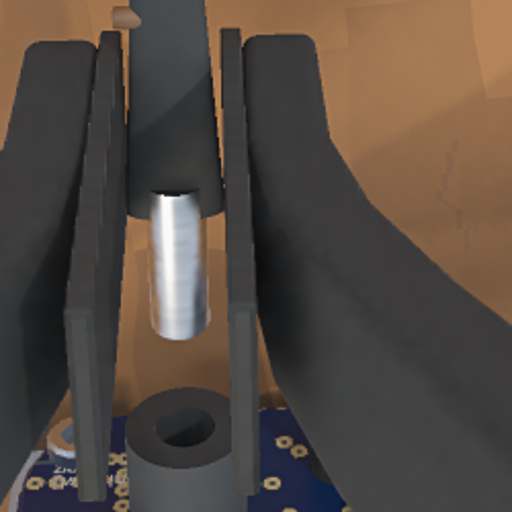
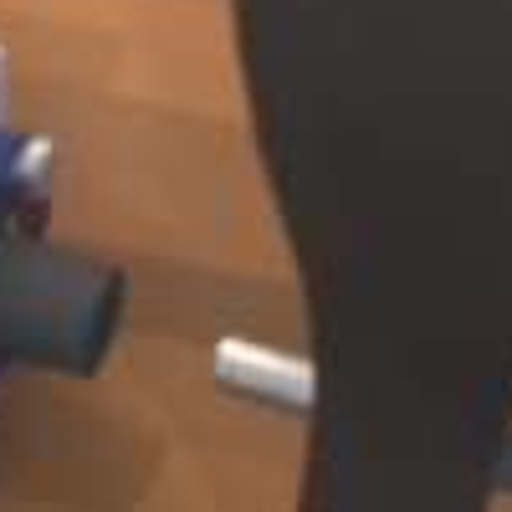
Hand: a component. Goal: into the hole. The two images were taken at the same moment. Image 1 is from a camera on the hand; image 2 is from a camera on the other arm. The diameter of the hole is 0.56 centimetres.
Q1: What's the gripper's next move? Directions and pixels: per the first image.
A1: It's lined up and straight, so push it straight in.
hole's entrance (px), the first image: [184, 426]
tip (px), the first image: [180, 322]
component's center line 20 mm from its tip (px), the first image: [172, 127]
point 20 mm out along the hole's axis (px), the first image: [177, 244]
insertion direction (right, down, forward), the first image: [0.01, 0.91, 0.40]
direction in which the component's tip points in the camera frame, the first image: [0.01, 0.92, 0.40]
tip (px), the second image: [221, 362]
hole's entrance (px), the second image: [104, 323]
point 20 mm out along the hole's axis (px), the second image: [305, 391]
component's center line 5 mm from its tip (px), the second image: [272, 379]
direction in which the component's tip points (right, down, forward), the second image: [-0.91, -0.26, 0.31]
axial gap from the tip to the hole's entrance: 11.8 mm
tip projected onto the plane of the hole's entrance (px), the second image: [104, 323]
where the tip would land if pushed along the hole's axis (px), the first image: [184, 427]
